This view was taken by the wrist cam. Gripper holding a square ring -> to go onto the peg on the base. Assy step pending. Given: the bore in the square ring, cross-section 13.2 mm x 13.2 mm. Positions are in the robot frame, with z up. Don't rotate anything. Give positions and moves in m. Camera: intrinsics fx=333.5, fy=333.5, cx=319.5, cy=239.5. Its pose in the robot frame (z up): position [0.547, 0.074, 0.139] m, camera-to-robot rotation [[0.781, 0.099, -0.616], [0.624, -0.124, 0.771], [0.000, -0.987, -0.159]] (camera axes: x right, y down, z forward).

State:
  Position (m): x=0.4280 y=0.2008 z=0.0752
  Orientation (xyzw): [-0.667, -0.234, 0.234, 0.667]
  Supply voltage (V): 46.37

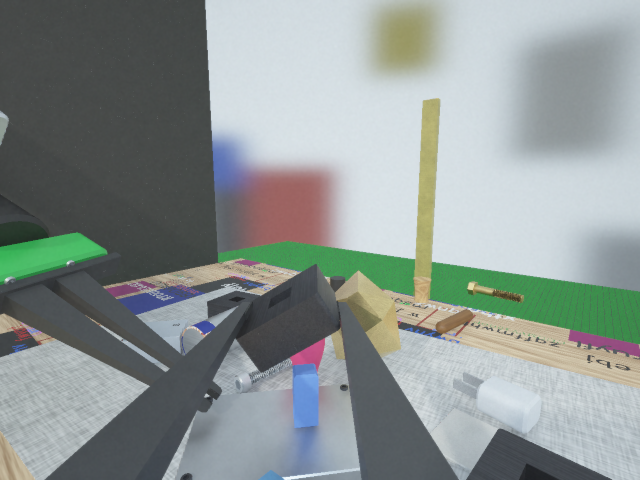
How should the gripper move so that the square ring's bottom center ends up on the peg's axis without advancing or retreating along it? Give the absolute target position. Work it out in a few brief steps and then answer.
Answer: Now at x=0.4280 y=0.2008 z=0.0752
Move by x=0.0019 y=0.0003 z=0.0000
x: 0.4280 + 0.0019 = 0.4299
y: 0.2008 + 0.0003 = 0.2011
z: 0.0752 + 0.0000 = 0.0752
Answer: x=0.4299 y=0.2011 z=0.0752
